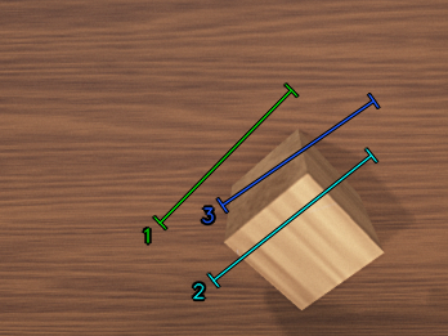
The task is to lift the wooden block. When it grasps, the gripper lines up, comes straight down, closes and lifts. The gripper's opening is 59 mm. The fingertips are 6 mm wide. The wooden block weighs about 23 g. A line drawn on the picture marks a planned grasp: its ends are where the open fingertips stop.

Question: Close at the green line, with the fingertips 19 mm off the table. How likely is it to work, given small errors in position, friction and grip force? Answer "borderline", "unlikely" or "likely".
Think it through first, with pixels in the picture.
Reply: Open fingertips: (160, 222) and (291, 90)
Way in: clear.
Between the pads: nothing. They close 10 mm to the side of it.
Answer: unlikely
